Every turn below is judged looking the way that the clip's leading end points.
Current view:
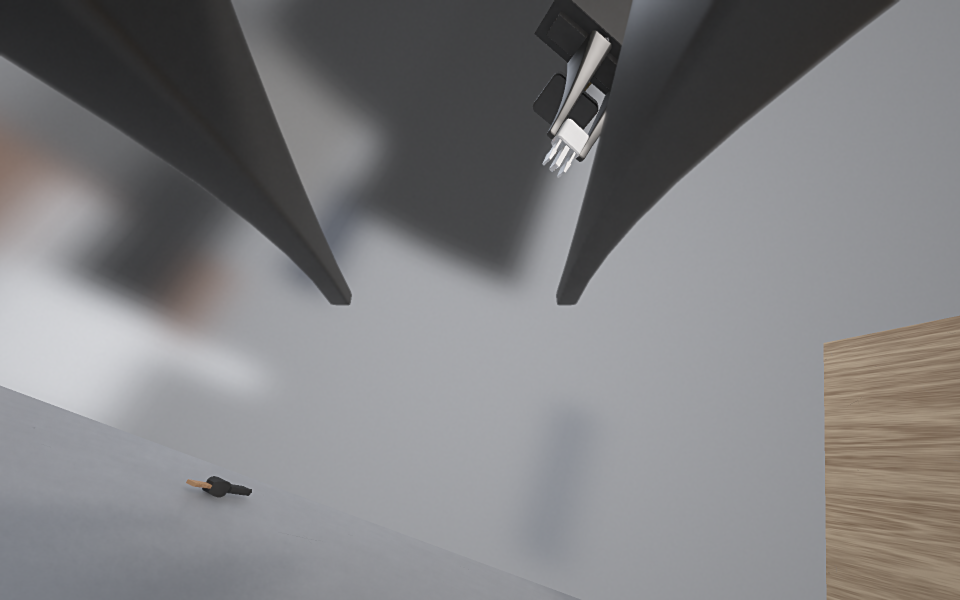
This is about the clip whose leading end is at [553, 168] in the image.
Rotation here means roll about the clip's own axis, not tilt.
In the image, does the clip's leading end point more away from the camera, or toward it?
toward
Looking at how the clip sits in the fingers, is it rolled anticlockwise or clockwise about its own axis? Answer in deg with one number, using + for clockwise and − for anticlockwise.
-4
